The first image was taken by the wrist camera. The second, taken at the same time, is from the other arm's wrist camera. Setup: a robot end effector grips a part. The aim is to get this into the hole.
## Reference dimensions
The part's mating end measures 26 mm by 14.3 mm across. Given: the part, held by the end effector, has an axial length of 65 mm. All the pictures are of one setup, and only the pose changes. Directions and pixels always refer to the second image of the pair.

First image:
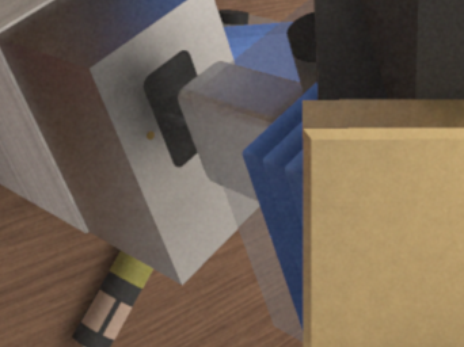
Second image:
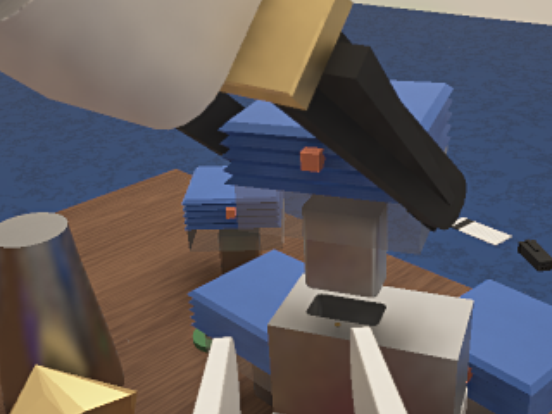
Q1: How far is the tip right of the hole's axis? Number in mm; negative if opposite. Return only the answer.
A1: 0.0

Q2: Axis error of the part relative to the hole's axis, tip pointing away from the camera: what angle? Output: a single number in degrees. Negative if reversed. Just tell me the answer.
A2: 0
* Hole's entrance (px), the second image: [346, 309]

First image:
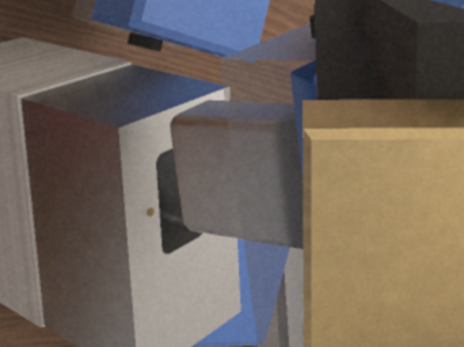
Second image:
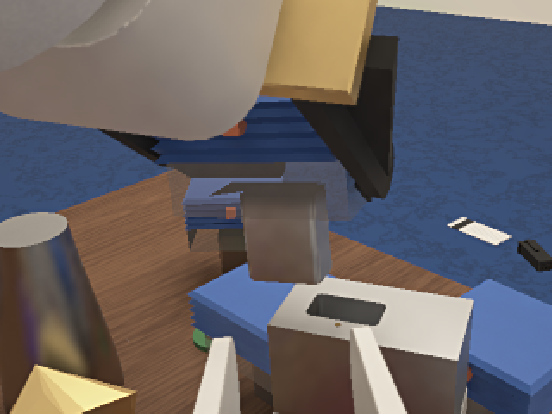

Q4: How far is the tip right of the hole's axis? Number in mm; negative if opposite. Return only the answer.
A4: -18.7

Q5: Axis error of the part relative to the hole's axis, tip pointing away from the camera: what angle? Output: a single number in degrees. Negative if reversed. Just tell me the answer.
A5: -9
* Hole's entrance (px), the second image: [346, 309]

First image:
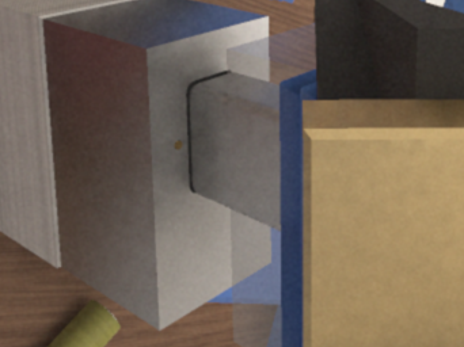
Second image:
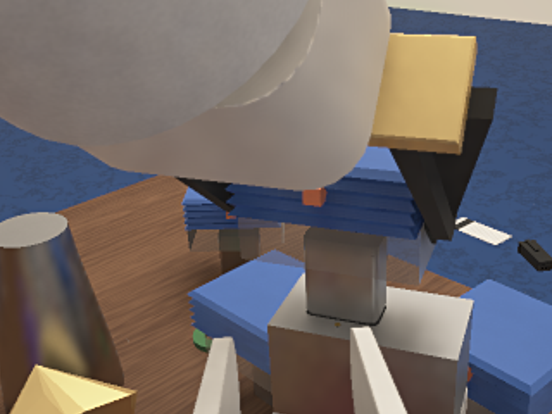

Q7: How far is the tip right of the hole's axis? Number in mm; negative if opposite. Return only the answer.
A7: 0.0

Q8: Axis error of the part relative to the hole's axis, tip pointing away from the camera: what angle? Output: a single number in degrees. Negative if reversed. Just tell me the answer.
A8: 0
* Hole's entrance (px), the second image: [346, 309]

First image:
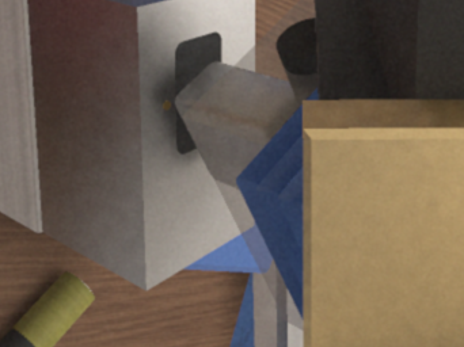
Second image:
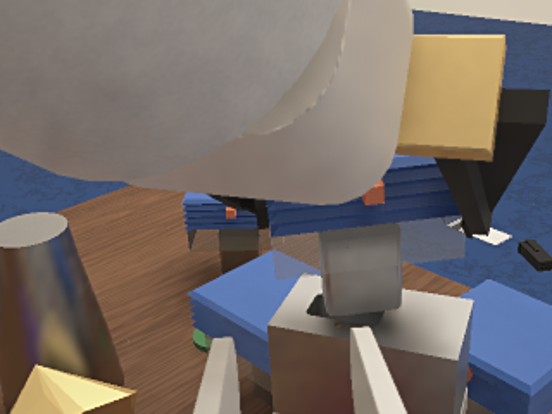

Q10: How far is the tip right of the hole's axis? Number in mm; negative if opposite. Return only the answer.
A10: 5.4

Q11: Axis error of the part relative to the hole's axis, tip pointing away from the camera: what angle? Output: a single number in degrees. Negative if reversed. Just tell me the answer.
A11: 2
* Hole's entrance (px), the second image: [346, 309]

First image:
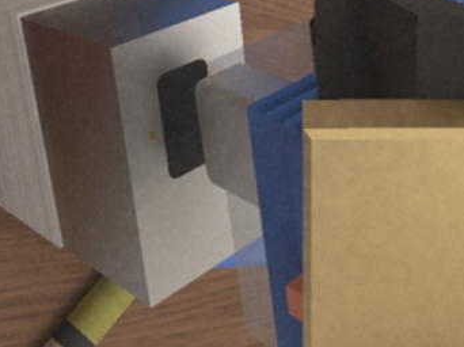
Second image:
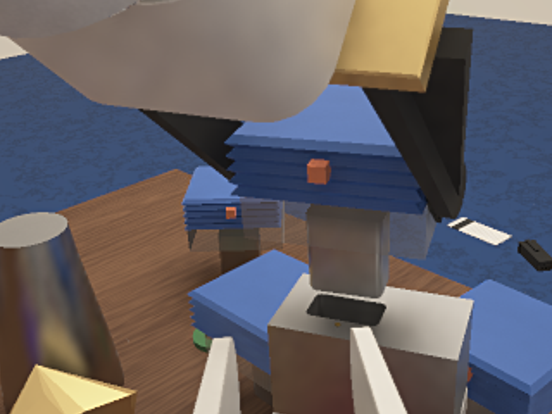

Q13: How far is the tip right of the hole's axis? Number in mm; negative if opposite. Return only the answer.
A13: 1.3

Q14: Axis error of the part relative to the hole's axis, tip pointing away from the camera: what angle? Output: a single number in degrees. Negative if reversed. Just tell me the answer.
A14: 2
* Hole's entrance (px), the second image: [346, 309]
